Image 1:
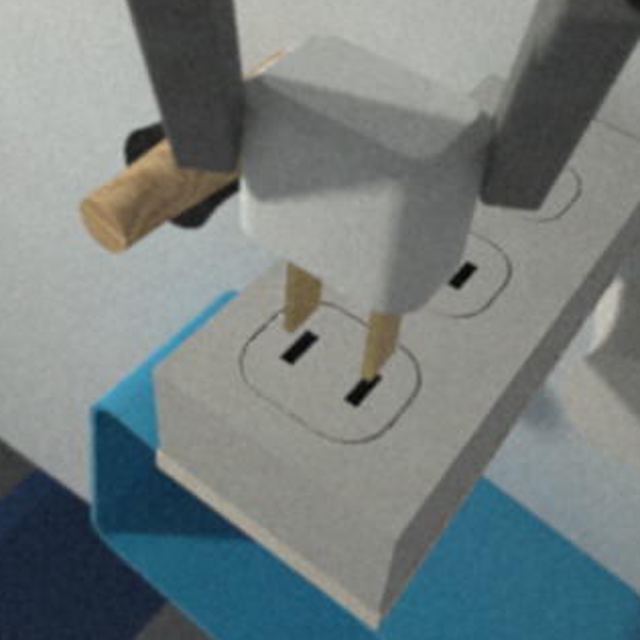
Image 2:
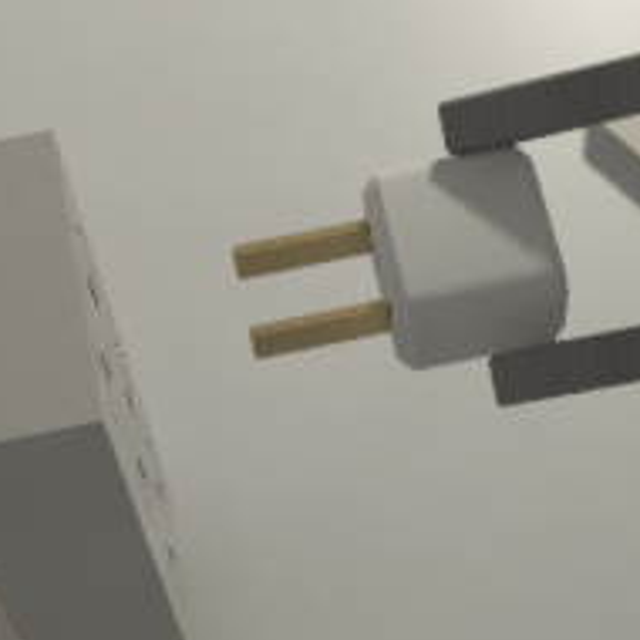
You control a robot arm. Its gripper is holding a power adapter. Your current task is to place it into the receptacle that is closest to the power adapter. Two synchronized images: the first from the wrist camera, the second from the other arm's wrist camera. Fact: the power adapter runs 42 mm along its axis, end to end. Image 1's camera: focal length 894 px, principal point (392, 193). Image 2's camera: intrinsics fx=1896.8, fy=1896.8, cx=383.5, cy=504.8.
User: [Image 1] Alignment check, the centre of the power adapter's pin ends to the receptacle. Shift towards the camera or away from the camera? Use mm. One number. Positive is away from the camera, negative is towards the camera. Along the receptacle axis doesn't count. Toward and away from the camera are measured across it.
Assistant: 10.8

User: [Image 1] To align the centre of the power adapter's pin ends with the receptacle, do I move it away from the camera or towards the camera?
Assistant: Away

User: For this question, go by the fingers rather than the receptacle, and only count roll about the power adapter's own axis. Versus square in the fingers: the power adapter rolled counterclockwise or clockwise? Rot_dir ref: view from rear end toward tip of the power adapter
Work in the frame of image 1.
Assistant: Clockwise

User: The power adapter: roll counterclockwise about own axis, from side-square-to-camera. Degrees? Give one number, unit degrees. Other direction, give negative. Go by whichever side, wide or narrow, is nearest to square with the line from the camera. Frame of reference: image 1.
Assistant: -30

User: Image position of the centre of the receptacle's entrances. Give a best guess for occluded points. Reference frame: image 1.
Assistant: (331, 367)

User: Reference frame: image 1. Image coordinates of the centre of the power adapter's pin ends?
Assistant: (339, 341)

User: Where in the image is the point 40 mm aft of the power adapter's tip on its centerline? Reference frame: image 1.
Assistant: (368, 104)

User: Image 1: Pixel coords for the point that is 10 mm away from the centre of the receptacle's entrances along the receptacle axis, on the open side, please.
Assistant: (335, 327)

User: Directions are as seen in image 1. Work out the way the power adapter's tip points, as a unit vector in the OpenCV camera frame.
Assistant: [-0.12, 0.74, 0.67]

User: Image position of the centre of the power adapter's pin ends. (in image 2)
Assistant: (242, 303)

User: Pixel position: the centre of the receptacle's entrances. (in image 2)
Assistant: (99, 329)

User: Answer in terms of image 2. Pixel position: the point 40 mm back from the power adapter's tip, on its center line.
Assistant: (534, 243)

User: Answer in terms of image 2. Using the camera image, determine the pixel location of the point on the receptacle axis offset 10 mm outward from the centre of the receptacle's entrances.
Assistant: (170, 315)

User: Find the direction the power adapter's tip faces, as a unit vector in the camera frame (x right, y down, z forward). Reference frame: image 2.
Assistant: [-0.98, 0.21, -0.05]

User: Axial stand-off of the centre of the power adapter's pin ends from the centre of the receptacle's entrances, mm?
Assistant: 20.1 mm

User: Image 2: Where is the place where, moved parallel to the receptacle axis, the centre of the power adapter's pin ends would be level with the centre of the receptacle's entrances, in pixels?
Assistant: (94, 334)

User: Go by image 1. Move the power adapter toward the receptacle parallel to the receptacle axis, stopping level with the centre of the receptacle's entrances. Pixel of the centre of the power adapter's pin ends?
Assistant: (328, 425)
